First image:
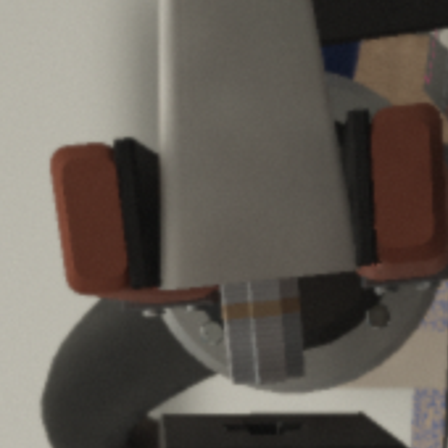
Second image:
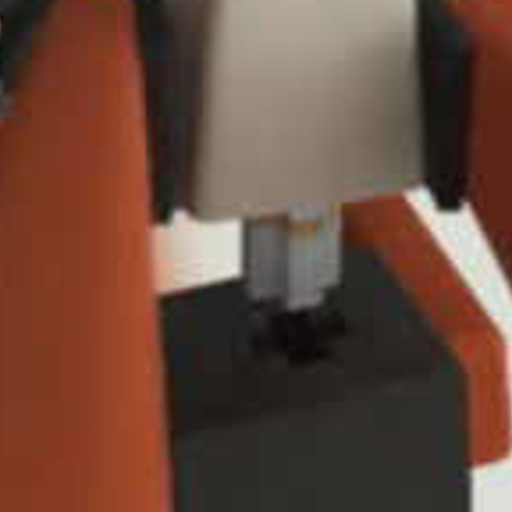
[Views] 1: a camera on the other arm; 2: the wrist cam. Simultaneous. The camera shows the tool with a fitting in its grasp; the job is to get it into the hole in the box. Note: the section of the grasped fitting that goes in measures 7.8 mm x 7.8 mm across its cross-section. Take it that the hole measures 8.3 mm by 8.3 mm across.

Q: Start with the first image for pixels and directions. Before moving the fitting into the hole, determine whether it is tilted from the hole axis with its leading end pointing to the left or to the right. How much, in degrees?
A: 6° right
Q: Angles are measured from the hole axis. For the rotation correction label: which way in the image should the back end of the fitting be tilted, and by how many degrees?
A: Right, 6°
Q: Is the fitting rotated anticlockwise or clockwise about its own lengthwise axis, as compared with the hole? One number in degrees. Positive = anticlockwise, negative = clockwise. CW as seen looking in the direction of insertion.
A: 3
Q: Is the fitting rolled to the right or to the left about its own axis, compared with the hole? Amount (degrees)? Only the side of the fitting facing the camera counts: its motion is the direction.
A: 3° right
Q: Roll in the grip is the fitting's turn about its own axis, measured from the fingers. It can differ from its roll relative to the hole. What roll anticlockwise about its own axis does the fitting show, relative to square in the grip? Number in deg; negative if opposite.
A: 13
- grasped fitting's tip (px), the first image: [267, 379]
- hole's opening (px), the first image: [265, 427]
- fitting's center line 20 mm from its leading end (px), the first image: [249, 182]
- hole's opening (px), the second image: [294, 333]
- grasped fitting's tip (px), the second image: [288, 282]
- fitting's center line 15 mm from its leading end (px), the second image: [292, 122]
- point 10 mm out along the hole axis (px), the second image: [284, 232]
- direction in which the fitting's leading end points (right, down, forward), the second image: [0.00, 0.92, 0.39]
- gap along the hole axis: 5.1 mm
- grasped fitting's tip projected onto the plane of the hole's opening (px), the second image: [293, 333]
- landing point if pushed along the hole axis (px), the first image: [266, 427]
